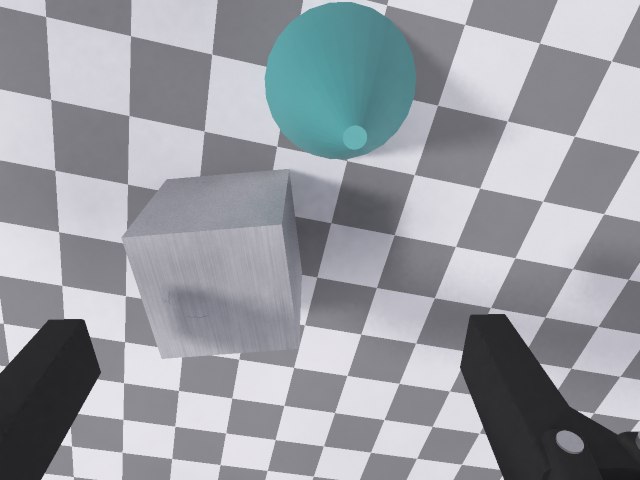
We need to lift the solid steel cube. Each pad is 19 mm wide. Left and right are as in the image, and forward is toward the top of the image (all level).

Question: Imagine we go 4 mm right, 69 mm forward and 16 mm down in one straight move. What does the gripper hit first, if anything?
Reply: Nothing
